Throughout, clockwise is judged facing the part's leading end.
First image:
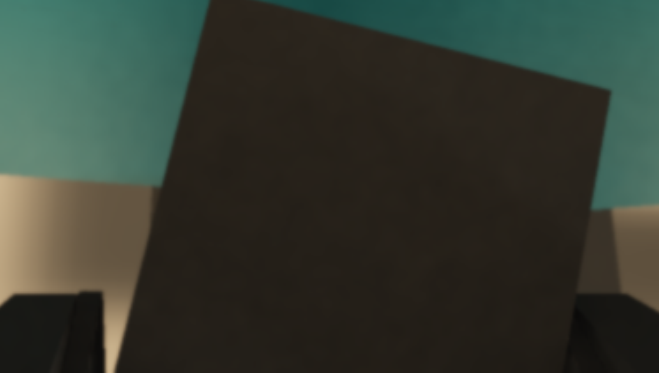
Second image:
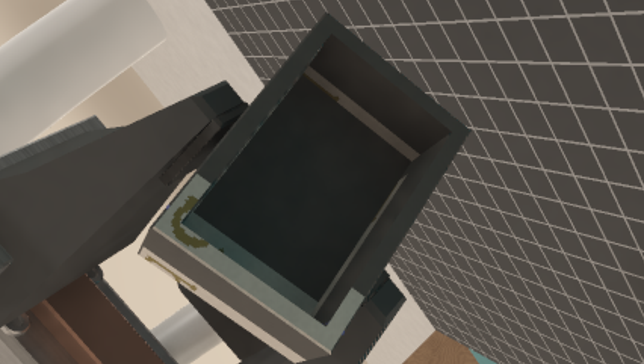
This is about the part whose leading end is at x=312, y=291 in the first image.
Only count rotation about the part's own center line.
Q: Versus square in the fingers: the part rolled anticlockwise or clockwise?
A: Anticlockwise
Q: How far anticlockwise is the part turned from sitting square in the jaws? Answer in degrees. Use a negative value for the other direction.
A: 14
